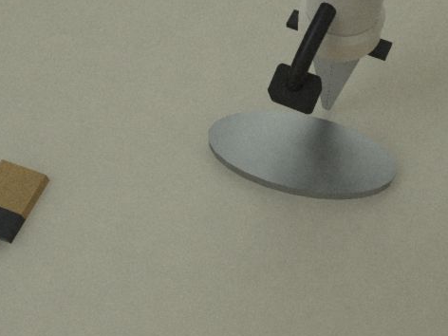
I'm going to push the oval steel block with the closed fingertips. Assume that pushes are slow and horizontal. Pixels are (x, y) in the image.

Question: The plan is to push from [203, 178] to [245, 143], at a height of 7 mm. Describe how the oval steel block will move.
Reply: It slides, and turns clockwise by about 15° (seen from above).
